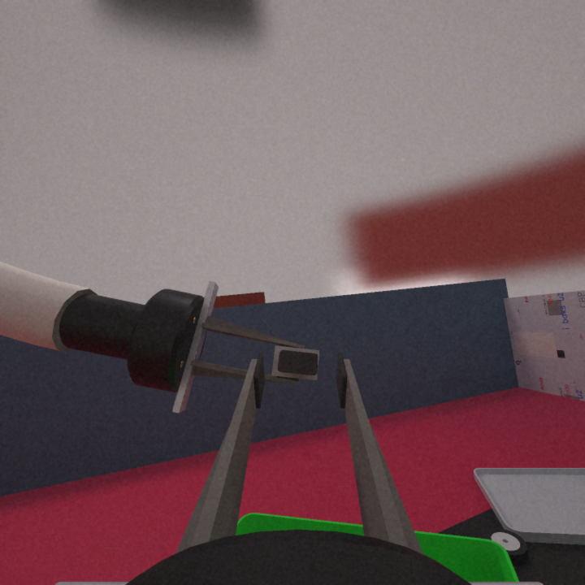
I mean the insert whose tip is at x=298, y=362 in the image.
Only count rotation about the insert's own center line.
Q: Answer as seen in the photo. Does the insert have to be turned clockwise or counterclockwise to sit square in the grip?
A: Clockwise

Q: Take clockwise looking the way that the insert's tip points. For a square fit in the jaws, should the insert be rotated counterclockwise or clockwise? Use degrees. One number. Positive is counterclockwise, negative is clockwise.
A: +5

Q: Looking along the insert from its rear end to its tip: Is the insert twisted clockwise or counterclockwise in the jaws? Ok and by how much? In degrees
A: Clockwise, 5 deg

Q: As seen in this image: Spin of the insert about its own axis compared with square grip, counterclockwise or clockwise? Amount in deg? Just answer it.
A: Counterclockwise, 5 deg
